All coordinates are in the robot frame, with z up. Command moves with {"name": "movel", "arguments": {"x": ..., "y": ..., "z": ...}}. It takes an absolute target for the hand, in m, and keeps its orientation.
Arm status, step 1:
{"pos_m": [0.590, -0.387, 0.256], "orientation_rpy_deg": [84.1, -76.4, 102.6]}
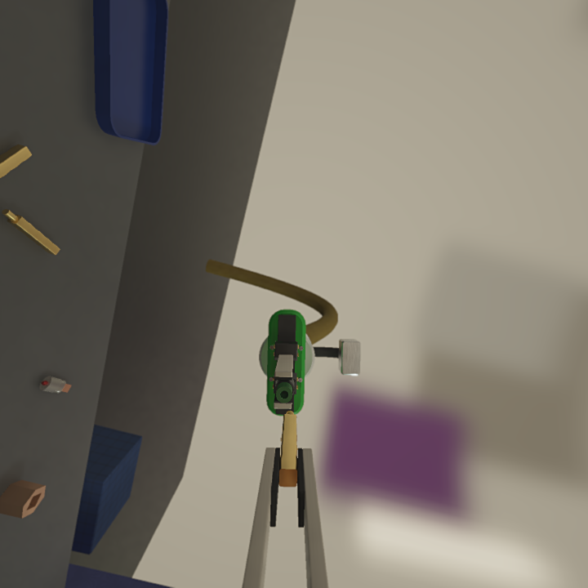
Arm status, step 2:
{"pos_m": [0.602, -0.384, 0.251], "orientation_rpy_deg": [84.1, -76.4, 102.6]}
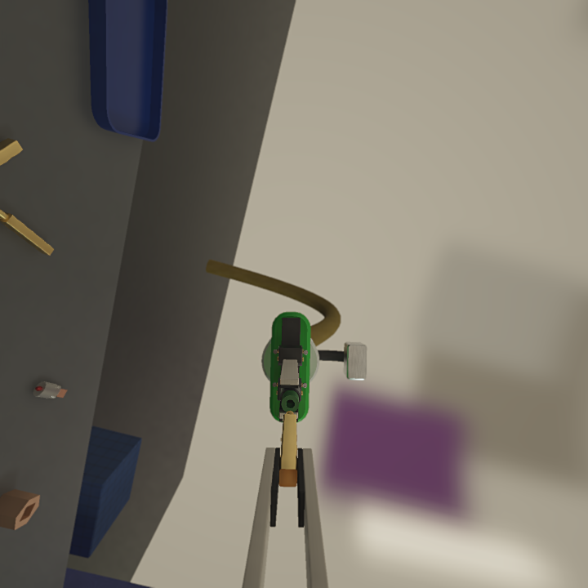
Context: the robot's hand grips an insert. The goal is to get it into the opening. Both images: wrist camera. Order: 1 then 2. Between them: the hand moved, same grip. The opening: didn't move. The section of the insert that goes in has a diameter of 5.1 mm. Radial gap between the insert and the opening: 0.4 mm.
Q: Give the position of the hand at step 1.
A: [0.590, -0.387, 0.256]
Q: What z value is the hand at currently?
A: 0.251
